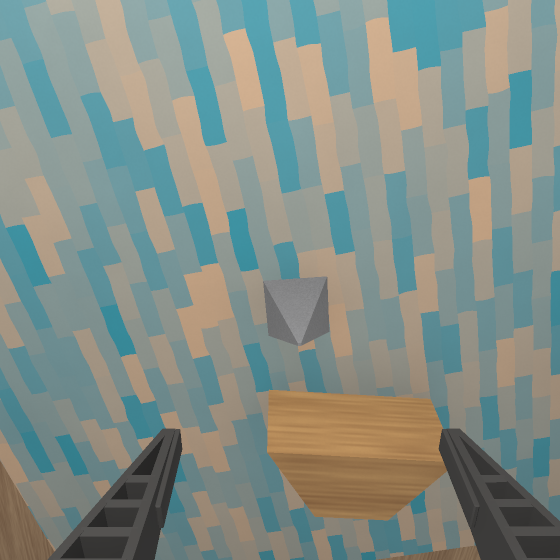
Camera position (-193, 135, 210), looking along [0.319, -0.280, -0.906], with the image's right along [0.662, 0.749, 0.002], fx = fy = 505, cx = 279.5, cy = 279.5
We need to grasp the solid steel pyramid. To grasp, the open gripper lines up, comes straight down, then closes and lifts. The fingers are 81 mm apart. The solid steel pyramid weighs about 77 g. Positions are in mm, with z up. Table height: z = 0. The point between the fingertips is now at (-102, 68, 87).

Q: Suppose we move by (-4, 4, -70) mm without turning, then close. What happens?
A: It's held firmly, and lifts cleanly.

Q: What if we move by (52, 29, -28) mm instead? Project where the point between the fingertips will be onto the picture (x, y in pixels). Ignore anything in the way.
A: (451, 425)

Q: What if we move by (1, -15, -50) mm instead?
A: (277, 372)

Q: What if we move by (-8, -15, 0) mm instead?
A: (258, 447)

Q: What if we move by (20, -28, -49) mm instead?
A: (283, 418)

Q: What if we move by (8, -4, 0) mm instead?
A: (315, 459)

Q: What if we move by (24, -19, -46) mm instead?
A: (305, 417)

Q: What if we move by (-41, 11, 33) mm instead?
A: (241, 411)
